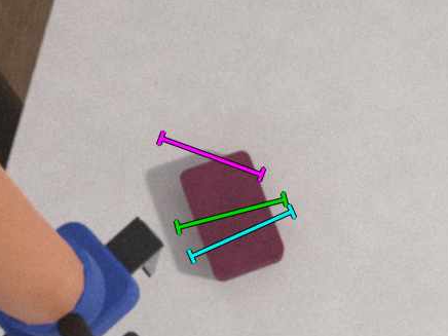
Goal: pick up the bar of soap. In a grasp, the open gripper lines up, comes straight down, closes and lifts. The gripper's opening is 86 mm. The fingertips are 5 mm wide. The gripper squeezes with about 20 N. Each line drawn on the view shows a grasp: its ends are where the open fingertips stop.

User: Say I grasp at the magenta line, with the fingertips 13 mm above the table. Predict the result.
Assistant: A finger catches its edge, and pushes it aside.
